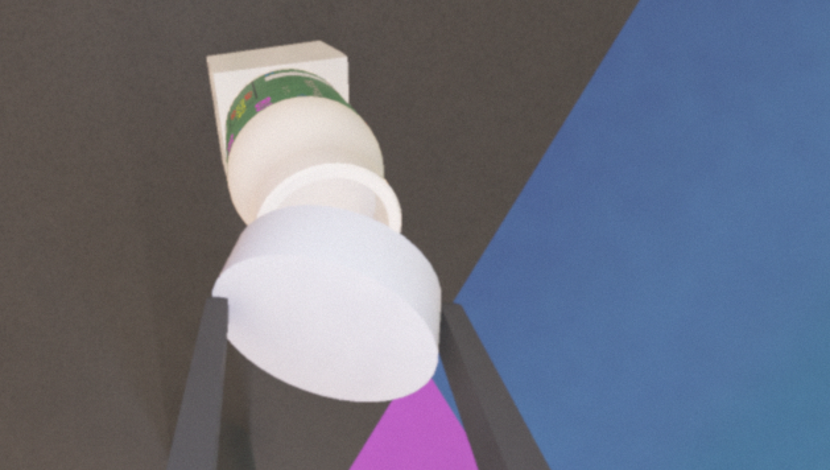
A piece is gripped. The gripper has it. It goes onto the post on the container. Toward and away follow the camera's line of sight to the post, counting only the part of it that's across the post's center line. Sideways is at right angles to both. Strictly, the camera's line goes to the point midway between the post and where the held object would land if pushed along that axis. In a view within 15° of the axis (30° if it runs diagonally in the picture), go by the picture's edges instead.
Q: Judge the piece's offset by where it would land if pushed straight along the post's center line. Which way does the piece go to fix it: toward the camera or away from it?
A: Away from the camera, 9 mm.

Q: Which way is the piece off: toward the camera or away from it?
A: Toward the camera, 9 mm.

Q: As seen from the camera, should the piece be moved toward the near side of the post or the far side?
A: far

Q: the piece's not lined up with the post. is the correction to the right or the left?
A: to the right

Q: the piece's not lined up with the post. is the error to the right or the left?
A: to the left

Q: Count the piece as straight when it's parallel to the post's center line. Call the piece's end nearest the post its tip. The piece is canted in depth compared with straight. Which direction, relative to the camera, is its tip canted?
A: Toward the camera

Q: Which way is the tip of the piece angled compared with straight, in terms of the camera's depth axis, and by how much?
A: Toward the camera, 4°

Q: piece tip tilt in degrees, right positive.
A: 28

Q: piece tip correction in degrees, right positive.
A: -28
